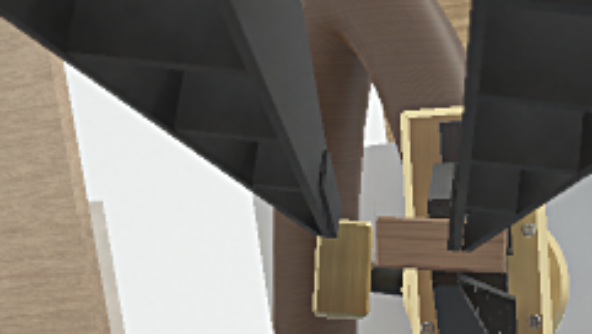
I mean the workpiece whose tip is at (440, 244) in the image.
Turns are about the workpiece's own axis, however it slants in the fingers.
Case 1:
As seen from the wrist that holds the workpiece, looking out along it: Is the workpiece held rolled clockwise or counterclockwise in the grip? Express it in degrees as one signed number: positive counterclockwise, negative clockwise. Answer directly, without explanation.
6
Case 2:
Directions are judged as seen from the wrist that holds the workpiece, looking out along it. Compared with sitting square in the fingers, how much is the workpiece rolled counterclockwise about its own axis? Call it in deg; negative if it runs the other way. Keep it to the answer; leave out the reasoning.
6
